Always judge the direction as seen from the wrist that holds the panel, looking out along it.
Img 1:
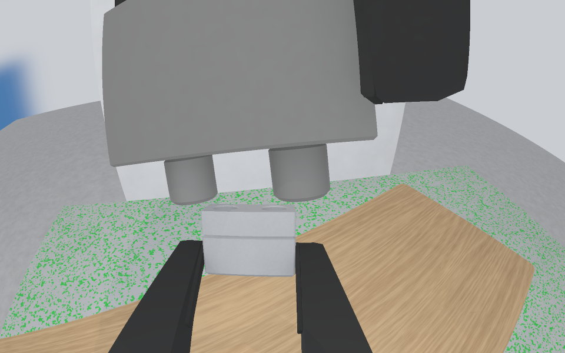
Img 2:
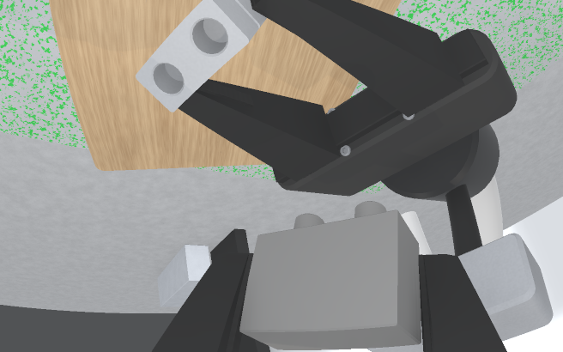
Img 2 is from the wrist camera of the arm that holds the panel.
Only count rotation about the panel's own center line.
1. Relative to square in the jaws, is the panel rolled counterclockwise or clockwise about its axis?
Counterclockwise
